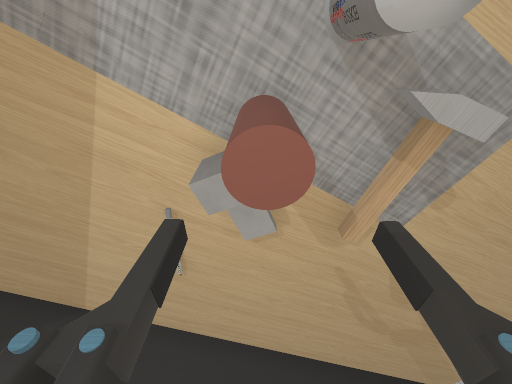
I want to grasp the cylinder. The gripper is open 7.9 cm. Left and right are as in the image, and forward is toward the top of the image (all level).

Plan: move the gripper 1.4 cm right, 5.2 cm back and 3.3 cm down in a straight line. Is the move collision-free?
Yes.
